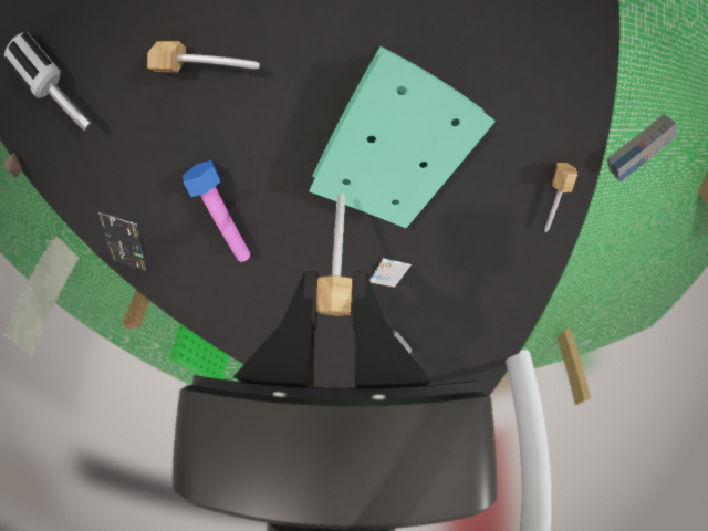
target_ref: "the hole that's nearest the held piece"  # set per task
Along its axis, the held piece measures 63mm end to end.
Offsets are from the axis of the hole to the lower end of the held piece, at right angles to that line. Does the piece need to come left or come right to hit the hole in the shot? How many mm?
Right, 2.4 mm

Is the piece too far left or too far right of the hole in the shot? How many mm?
Left, 2.4 mm

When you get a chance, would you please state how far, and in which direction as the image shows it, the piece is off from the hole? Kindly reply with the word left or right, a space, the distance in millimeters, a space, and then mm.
left 2.4 mm

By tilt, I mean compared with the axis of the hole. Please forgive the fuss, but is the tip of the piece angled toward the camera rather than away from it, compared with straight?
Yes

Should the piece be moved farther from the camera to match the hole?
Yes

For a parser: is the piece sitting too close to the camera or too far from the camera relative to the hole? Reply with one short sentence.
It is too close to the camera.
